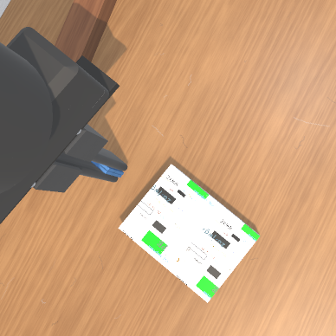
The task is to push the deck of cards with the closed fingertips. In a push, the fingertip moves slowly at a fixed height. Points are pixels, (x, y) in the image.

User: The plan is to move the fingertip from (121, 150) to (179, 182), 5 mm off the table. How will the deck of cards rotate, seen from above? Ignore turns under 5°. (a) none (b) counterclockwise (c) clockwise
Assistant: c

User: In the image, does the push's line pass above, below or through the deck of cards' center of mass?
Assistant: Above it

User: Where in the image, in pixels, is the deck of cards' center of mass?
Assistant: (190, 231)
